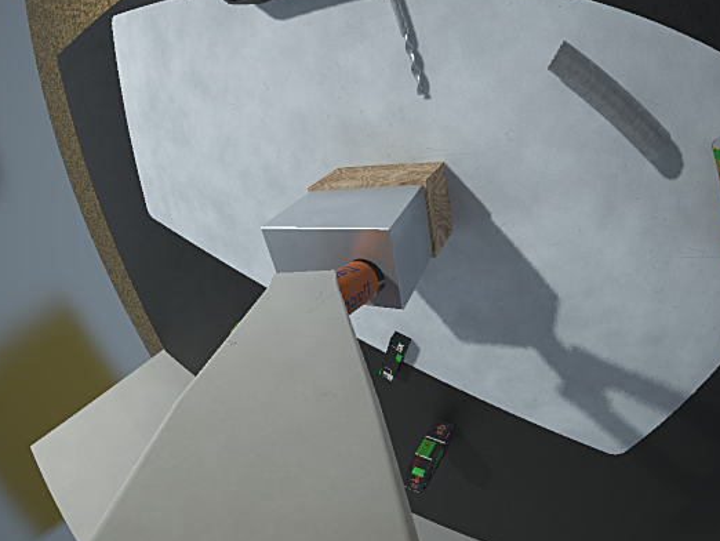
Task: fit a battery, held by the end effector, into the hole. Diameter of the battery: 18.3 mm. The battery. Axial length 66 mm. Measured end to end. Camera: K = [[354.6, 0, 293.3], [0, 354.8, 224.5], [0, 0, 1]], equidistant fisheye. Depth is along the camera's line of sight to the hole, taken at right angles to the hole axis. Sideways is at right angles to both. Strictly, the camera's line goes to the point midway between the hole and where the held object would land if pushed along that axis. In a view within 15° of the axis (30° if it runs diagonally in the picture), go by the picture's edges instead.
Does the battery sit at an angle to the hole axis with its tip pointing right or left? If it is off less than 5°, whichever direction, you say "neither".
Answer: Right
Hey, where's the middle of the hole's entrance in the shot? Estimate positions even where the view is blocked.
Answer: [365, 277]
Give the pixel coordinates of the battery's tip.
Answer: [360, 280]
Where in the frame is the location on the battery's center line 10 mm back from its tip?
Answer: [348, 289]
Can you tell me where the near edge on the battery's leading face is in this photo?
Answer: [371, 267]
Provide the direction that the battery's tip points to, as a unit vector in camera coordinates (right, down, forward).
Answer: [0.67, -0.23, 0.70]
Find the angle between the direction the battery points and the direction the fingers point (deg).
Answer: 39
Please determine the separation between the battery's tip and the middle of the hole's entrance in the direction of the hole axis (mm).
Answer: 3.5
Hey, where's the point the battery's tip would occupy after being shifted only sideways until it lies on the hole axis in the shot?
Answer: [362, 281]
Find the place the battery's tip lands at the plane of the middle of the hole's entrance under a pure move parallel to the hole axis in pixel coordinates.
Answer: [364, 276]
